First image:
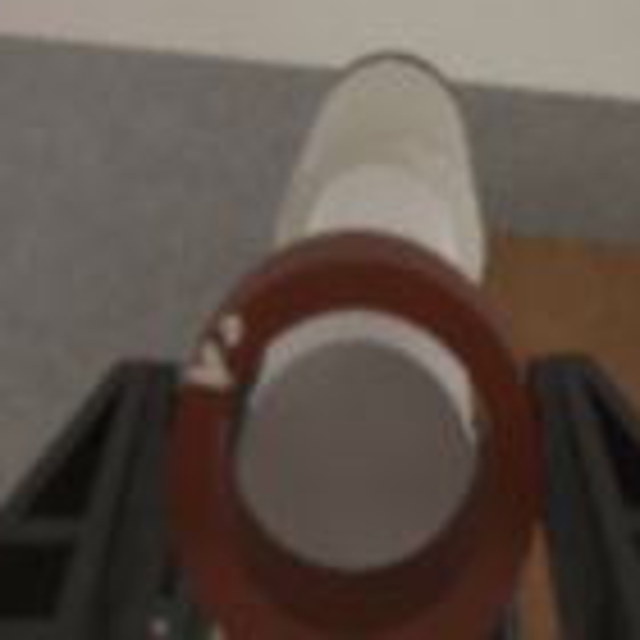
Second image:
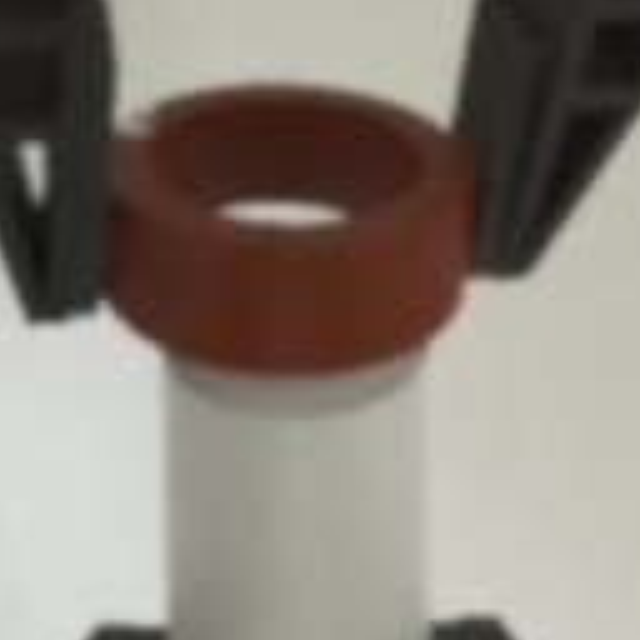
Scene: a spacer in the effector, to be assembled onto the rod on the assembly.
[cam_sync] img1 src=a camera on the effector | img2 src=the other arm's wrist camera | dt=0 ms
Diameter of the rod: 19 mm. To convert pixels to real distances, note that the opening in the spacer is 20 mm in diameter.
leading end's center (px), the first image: (354, 417)
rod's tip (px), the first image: (355, 475)
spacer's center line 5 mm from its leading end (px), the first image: (354, 446)
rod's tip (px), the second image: (296, 332)
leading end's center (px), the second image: (281, 270)
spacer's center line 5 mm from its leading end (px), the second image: (284, 204)
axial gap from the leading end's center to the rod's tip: 2 mm
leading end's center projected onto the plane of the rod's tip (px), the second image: (281, 296)
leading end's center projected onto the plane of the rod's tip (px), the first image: (355, 407)

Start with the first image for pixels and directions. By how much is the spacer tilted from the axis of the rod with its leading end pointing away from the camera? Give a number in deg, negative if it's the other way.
0

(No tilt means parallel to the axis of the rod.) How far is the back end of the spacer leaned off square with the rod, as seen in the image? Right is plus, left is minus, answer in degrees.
3°

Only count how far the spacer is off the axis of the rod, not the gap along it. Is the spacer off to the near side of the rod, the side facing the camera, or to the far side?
near

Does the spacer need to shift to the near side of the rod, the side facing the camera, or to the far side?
far
